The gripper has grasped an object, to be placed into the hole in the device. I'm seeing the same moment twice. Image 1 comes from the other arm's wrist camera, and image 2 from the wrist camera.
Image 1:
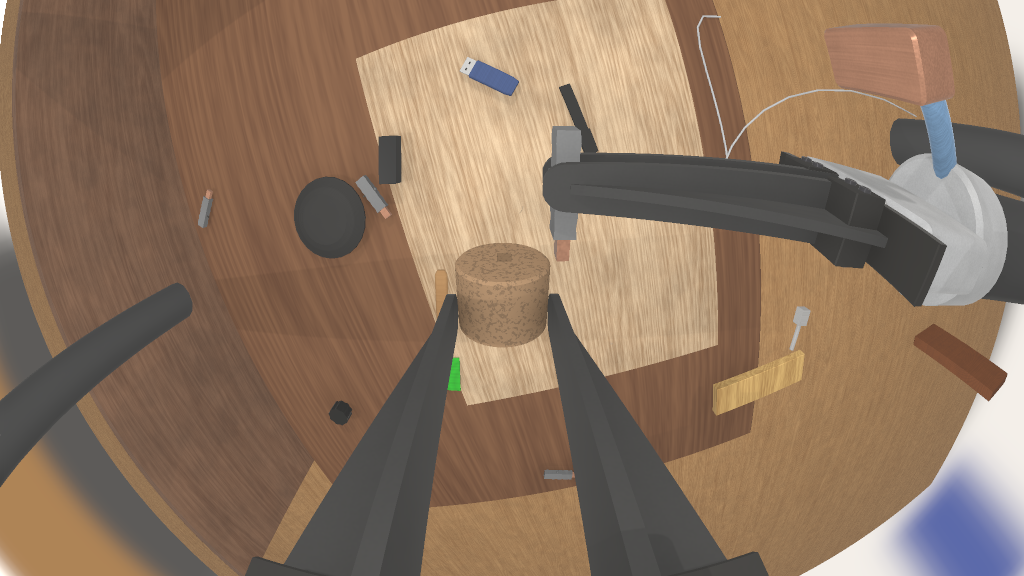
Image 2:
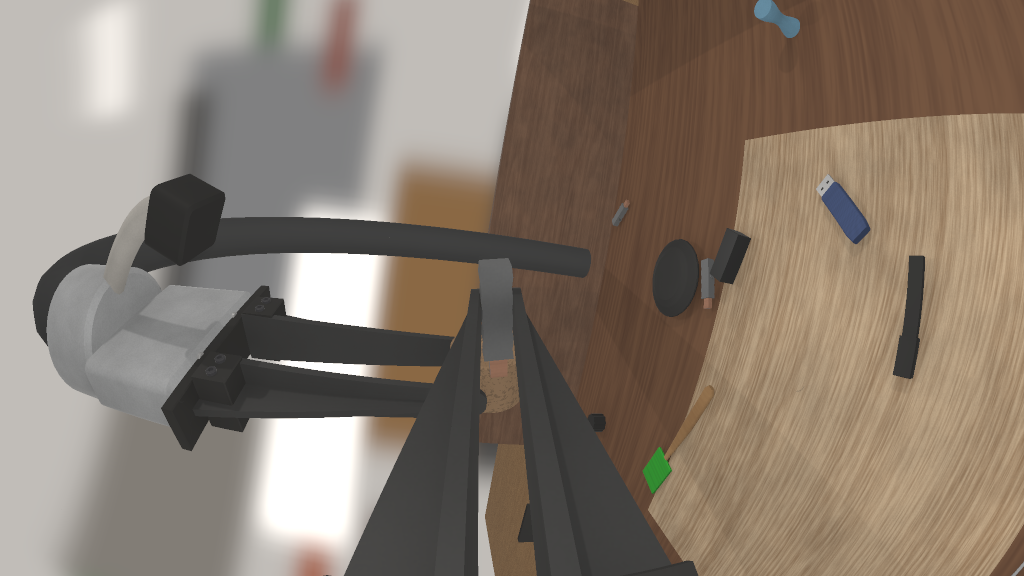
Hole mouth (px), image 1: (504,257)
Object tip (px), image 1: (561,257)
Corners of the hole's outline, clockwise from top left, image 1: (497,253), (511,253), (511,261), (496,261)
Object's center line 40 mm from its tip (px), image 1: (566,137)
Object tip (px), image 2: (498,373)
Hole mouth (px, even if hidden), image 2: (494,344)
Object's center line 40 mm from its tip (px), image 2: (495,271)
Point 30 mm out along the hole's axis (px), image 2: (495,277)
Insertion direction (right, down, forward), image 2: [-0.03, 0.90, 0.44]
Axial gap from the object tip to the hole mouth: 0.3 mm
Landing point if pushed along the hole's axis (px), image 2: (498,374)
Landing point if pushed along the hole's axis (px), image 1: (561,258)
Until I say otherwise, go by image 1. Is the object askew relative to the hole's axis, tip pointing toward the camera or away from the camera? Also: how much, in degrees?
Away, 2°
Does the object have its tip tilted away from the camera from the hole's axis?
Yes
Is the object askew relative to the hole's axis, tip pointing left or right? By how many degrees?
Right, 1°
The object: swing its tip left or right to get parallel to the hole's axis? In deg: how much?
Left, 1°
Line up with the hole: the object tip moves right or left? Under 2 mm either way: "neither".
Left
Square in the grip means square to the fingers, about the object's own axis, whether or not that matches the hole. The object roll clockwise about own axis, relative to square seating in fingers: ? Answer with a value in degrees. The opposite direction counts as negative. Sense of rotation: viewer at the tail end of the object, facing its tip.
-6
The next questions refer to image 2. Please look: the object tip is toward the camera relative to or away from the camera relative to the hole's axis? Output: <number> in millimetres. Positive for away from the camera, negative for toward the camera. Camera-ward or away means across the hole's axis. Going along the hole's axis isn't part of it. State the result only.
-19.1
